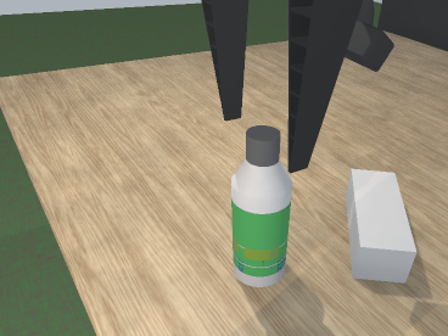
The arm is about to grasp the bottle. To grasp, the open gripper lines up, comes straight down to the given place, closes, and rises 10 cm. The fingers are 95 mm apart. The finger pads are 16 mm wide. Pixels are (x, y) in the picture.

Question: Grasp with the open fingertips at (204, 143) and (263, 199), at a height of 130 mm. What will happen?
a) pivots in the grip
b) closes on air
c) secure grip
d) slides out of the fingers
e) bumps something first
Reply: b
